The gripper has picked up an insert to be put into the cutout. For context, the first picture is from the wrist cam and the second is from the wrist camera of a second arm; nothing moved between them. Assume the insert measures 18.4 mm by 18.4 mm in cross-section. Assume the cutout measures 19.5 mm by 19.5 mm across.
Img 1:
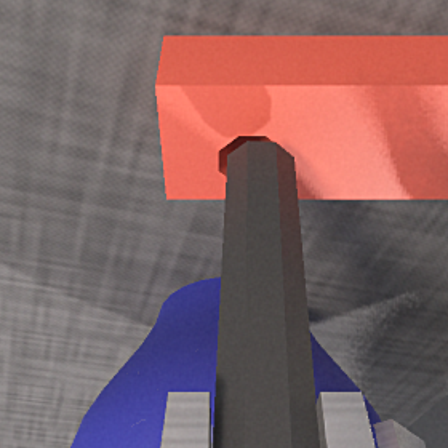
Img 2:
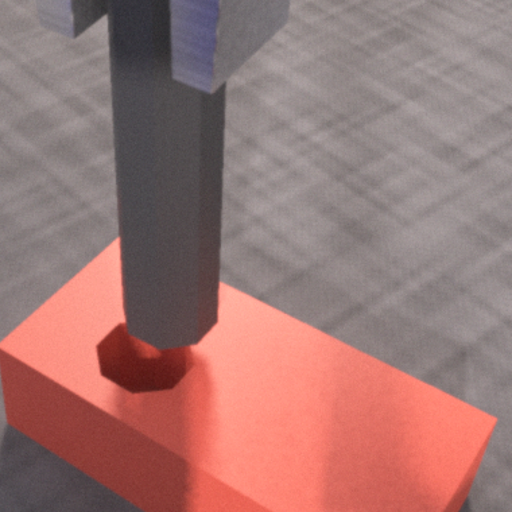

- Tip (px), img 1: [260, 166]
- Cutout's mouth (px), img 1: [251, 161]
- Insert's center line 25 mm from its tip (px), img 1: [261, 237]
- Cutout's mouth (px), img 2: [144, 355]
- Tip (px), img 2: [169, 314]
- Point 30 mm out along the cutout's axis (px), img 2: [146, 247]
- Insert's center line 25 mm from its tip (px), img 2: [168, 220]
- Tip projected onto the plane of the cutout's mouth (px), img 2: [168, 342]
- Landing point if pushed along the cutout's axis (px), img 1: [258, 146]
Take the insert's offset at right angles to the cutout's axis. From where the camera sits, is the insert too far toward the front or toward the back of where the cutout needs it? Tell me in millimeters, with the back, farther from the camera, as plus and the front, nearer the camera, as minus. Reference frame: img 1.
-6 mm
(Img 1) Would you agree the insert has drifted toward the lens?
Yes
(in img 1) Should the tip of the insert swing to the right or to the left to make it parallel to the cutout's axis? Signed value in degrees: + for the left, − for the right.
2
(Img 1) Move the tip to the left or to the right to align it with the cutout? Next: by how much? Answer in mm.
2 mm left
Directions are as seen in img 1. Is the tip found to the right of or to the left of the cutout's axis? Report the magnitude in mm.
2 mm right
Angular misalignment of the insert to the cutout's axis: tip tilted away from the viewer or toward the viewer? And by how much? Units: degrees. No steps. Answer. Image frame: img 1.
0°
